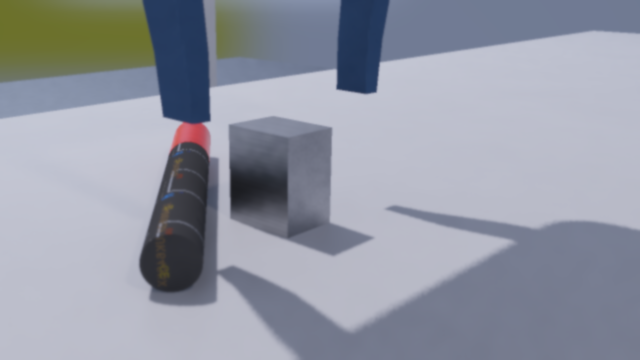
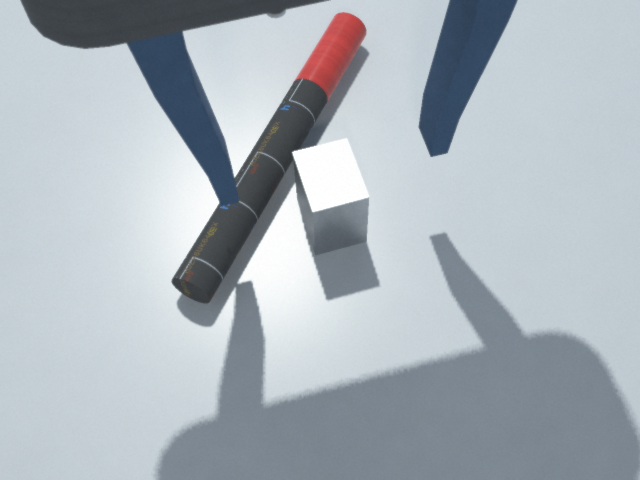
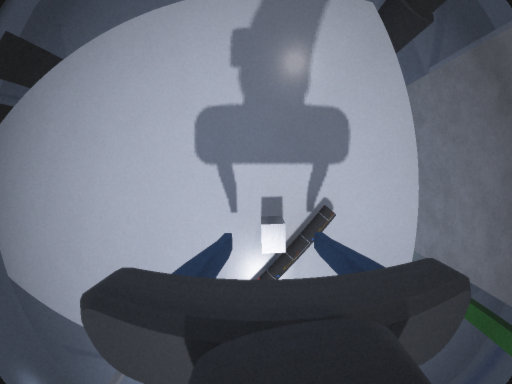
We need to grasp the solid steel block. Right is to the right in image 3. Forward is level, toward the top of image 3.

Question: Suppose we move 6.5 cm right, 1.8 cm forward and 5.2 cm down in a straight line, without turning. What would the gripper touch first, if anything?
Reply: The solid steel block
